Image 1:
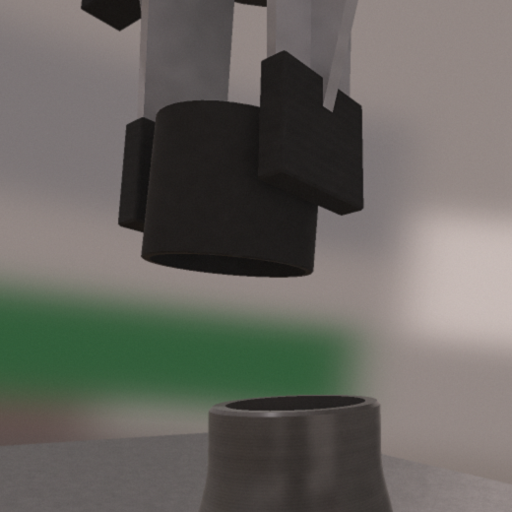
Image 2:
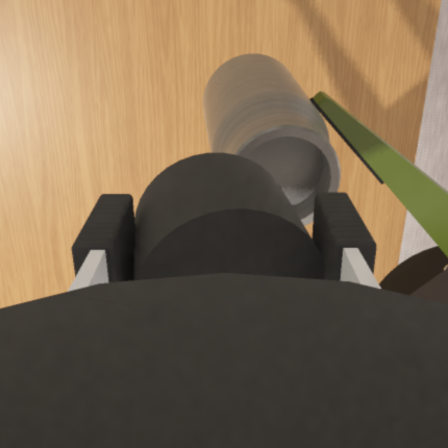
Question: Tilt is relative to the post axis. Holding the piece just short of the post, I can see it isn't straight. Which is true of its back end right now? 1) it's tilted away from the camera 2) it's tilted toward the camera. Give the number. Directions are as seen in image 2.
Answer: 2
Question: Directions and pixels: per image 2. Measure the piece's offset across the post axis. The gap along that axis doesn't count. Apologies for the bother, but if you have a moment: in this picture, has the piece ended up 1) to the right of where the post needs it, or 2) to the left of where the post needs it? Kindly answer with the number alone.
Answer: 2
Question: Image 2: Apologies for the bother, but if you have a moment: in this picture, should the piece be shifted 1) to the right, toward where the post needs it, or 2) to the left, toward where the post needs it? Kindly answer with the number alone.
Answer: 1
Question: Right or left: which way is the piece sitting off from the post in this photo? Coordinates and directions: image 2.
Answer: left
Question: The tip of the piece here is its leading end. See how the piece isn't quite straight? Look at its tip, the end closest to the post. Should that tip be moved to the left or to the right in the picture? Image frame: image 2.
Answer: Right
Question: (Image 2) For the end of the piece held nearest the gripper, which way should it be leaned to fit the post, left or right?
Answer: left
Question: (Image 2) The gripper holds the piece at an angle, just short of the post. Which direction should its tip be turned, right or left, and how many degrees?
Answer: Right, 4 degrees
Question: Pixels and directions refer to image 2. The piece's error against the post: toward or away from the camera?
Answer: Toward
